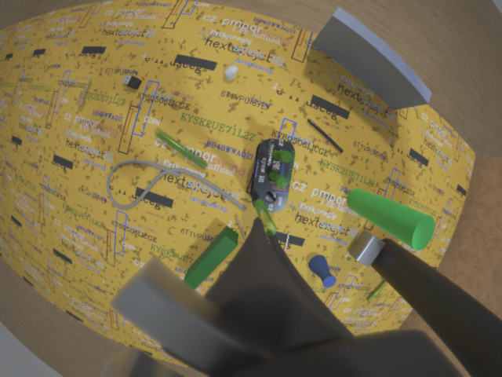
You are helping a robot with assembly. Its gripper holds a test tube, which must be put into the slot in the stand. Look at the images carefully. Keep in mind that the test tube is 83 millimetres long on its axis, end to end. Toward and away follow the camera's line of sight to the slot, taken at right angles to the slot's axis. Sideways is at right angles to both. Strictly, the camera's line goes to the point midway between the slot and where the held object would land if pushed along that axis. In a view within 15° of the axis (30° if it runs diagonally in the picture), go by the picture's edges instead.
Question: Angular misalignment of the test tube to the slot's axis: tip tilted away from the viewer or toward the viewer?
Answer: Away
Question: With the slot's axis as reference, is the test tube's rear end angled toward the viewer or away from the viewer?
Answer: Toward
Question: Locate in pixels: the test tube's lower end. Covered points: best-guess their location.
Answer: [259, 203]
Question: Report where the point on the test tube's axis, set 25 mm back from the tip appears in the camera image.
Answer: [261, 209]
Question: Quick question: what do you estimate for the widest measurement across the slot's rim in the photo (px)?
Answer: 11
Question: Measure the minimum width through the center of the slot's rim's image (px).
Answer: 11
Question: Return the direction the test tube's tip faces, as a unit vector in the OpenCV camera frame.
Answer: [-0.05, -0.15, 0.99]
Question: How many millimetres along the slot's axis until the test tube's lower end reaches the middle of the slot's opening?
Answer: Can't tell exactly at this size: probably 8 to 33 mm. A closer look would settle it.
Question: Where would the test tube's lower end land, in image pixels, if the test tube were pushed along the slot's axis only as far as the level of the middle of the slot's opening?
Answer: [258, 201]
